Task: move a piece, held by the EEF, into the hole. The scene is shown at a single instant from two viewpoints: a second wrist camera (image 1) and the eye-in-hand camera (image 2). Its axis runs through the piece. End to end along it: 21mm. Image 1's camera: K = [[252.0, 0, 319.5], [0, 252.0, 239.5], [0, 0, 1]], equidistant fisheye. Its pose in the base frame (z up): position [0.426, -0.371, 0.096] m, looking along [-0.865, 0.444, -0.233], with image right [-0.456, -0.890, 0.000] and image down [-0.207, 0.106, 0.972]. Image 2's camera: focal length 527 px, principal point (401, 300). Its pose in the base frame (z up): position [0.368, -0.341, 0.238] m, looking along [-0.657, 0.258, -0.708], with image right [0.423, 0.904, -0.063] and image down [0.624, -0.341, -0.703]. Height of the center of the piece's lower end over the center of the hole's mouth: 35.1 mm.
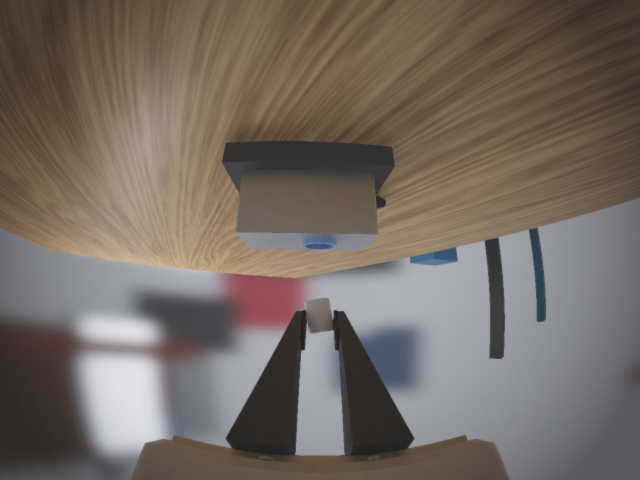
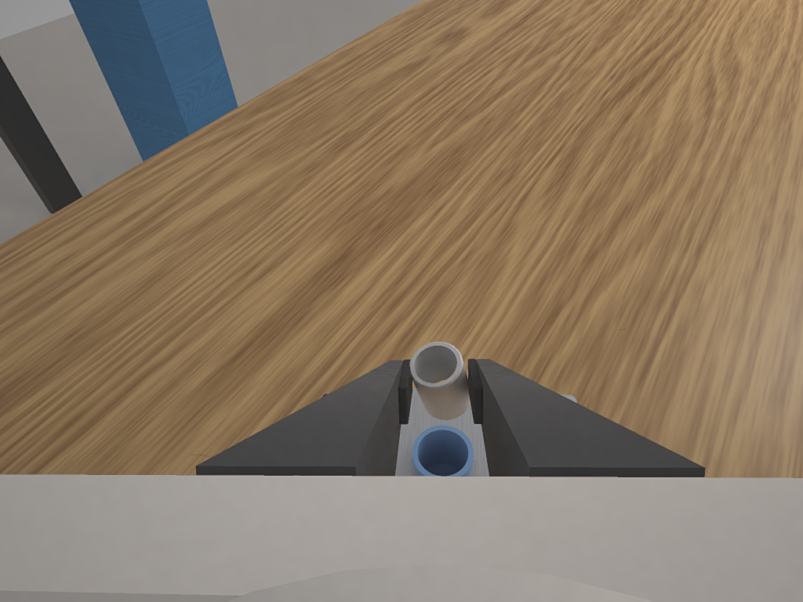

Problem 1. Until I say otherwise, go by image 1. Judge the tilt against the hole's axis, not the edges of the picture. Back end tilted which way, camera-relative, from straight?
Toward the camera.

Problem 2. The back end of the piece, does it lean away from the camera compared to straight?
No
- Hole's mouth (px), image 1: (319, 246)
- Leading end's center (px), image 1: (316, 300)
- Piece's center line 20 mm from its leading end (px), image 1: (321, 331)
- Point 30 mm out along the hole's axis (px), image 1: (319, 292)
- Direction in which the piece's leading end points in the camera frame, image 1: [-0.16, -0.93, 0.34]
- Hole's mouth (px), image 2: (442, 452)
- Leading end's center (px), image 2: (446, 396)
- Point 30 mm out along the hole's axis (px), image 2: (442, 406)
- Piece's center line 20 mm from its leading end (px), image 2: (435, 365)
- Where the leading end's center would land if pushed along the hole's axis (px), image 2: (447, 452)
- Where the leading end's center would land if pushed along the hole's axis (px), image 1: (316, 246)
